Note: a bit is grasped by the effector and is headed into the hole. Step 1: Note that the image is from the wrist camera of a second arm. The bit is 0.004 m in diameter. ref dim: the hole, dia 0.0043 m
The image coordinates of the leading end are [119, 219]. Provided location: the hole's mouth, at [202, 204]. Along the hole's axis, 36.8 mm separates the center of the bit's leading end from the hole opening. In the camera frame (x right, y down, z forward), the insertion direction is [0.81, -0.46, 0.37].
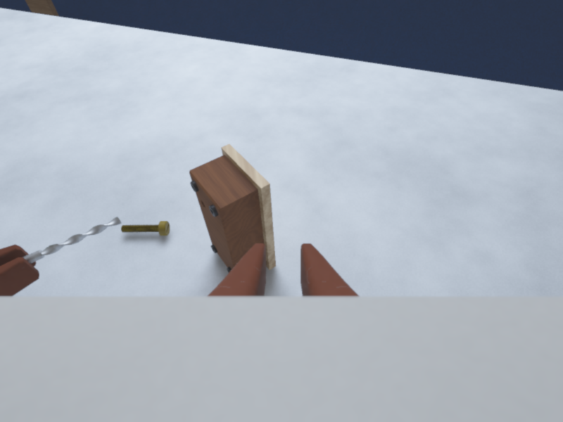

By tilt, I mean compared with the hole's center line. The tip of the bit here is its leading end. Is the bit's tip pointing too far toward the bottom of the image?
Yes
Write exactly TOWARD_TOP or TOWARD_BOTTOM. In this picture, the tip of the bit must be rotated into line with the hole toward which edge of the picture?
TOWARD_TOP
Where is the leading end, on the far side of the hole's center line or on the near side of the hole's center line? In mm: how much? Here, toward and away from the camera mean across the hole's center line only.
Can't tell exactly from this view: somewhere between 5.0 mm to the far side and 16.0 mm to the far side. A closer look or another angle would help.
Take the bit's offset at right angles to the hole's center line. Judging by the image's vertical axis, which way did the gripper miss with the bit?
Up
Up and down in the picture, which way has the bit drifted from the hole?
Up
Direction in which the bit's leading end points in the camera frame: [0.84, -0.43, 0.34]
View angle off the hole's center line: 79.6 degrees
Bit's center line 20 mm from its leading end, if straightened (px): [76, 239]
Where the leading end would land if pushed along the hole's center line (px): [189, 187]
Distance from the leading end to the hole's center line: 16.4 mm
